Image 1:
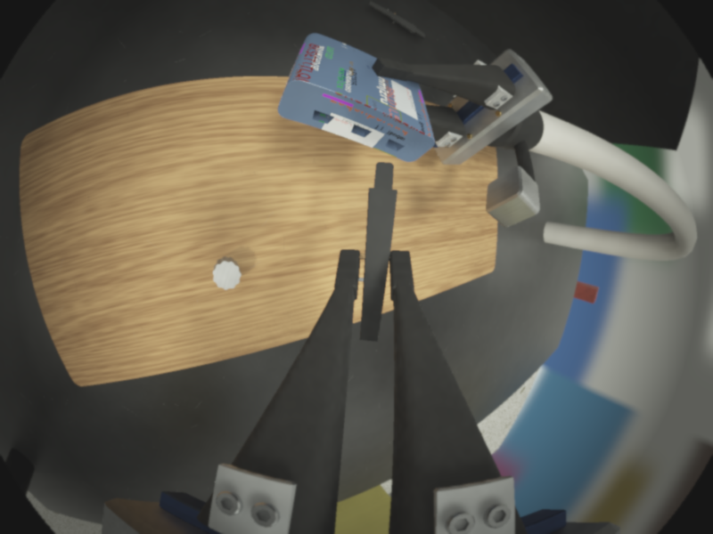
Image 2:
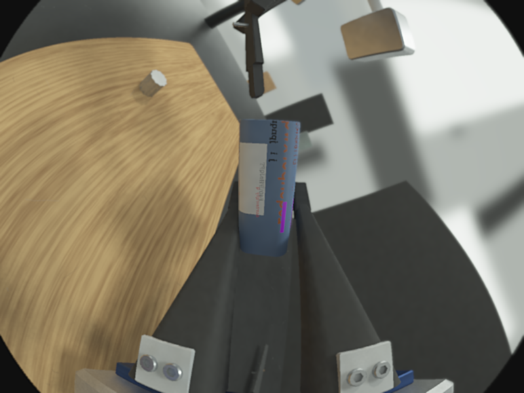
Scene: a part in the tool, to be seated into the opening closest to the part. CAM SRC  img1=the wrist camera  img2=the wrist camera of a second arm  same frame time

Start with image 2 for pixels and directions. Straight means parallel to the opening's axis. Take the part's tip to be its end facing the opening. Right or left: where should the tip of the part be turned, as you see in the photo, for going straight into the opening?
left
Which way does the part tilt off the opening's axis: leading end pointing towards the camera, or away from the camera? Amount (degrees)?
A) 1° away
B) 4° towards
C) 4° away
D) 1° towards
B
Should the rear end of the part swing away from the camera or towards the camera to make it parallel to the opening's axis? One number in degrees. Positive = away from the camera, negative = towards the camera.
-4
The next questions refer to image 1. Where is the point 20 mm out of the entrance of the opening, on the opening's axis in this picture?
(397, 176)
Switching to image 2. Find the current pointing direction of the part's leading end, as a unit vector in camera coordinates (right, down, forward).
[0.07, 0.95, 0.30]
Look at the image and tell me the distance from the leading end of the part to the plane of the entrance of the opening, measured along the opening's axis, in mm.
11
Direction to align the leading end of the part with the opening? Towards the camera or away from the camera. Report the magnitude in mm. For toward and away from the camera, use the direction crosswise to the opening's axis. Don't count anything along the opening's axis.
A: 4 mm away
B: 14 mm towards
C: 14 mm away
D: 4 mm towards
D
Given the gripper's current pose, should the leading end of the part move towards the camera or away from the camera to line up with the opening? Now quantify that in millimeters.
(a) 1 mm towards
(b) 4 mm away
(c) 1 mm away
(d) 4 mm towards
d
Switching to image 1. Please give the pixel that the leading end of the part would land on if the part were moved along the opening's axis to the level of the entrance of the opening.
(383, 147)
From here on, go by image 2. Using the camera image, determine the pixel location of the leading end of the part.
(256, 97)
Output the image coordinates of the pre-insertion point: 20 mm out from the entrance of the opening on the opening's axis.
(264, 77)
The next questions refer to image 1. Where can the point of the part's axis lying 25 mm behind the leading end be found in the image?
(381, 210)
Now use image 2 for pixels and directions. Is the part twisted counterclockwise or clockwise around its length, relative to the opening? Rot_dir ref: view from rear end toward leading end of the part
Counterclockwise
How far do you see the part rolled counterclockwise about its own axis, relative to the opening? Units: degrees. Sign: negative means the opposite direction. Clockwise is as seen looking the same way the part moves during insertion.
33
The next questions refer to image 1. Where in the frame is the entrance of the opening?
(394, 145)
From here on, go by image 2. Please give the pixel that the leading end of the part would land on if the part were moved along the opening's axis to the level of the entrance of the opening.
(255, 121)
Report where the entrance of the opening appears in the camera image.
(262, 121)
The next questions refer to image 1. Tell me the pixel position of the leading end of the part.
(385, 164)
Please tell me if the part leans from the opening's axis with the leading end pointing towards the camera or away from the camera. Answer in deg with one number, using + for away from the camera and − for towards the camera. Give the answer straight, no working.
-3
